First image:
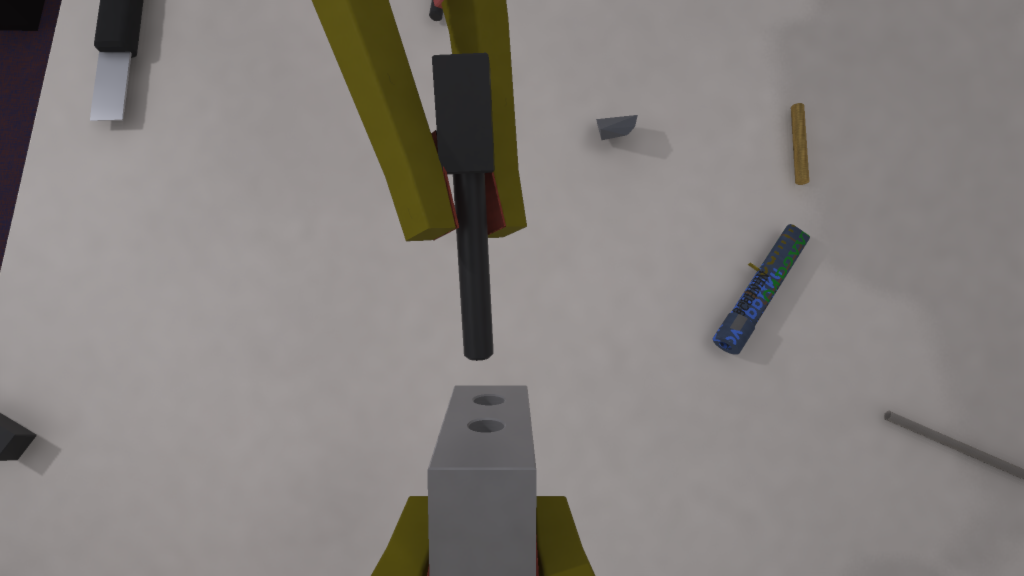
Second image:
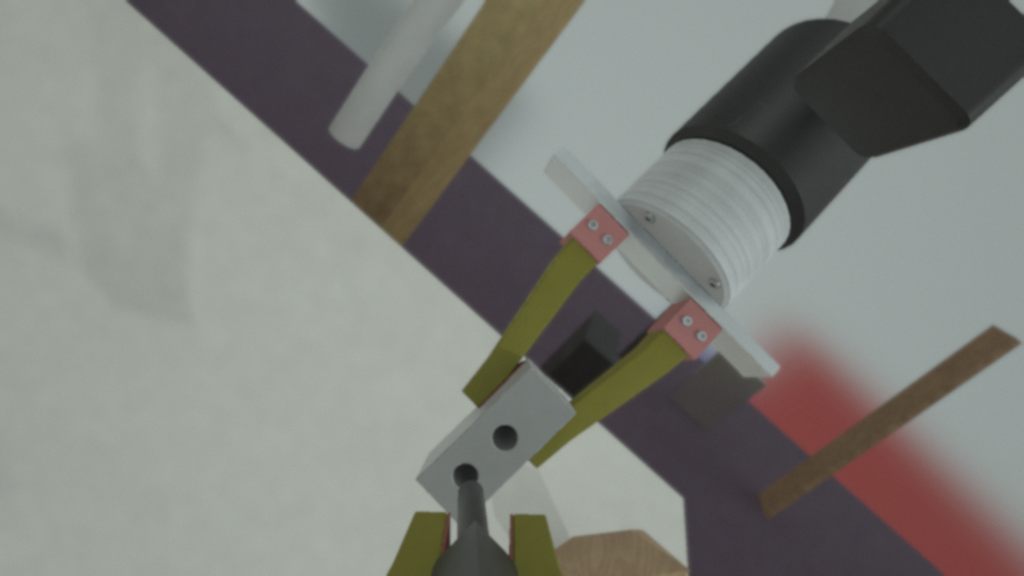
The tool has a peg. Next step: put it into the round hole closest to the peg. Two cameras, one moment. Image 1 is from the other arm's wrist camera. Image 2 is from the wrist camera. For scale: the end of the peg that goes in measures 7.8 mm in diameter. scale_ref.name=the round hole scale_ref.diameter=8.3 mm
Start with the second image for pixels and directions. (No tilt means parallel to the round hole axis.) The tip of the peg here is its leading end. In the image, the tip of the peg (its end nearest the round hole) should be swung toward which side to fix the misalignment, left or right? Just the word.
right

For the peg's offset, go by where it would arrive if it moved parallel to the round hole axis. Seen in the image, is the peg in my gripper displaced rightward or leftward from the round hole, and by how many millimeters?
Rightward, 3 mm

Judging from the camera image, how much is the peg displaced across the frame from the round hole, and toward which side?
3 mm toward the right

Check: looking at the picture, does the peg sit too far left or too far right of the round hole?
Too far right

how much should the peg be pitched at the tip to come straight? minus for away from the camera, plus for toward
+2°

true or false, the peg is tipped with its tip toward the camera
false
